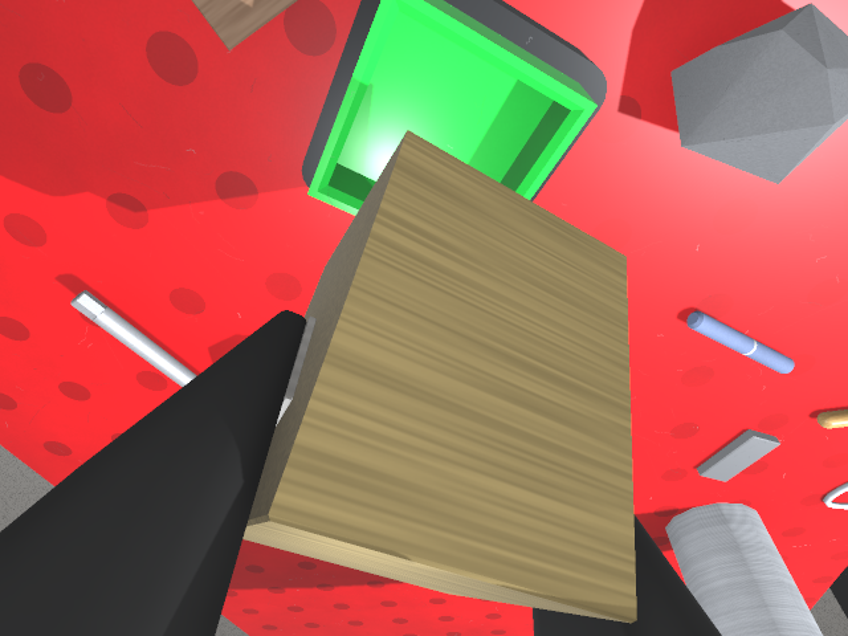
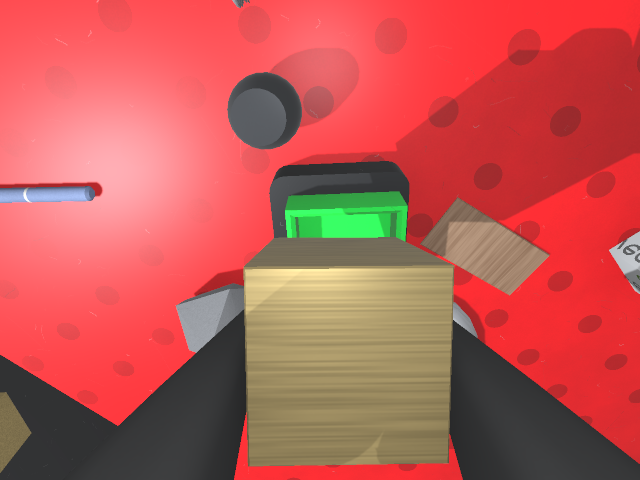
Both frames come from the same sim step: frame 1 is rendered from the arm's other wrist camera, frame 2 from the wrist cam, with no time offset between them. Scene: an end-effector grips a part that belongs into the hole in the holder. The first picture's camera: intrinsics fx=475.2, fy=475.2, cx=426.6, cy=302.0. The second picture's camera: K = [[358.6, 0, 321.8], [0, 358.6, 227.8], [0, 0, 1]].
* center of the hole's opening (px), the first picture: (442, 152)
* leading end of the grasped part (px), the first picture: (458, 260)
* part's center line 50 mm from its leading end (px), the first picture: (403, 513)
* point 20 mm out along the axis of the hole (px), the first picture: (443, 187)
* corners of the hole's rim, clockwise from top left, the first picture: (398, 10), (573, 113), (474, 255), (326, 188)
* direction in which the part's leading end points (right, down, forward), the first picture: [0.20, -0.82, 0.54]
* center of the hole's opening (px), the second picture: (346, 261)
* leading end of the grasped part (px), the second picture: (335, 297)
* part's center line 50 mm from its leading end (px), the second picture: (346, 353)
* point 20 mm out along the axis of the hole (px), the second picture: (349, 285)
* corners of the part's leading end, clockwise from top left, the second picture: (274, 237), (395, 237), (394, 354), (275, 355)
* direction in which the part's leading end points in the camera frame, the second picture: [-0.02, -0.08, 1.00]
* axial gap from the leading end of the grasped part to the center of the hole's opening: 37 mm
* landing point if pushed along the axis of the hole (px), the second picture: (332, 250)
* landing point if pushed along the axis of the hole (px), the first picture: (453, 183)

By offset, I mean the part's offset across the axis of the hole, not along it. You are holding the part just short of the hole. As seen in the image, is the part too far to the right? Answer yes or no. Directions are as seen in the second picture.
No

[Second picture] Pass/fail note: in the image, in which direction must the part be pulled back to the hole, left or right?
Right

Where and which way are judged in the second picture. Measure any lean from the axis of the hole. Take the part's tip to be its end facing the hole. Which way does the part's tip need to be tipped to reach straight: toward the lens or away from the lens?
Toward the lens, by 20°.

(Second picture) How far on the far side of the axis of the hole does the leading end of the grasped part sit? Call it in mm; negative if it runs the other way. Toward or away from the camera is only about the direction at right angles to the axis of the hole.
-6

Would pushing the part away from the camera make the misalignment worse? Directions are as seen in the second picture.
No

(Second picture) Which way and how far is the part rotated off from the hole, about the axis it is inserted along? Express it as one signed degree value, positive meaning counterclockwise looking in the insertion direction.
-2°

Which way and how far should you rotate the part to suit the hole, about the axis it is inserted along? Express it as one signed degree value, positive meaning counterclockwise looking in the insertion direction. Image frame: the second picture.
+2°
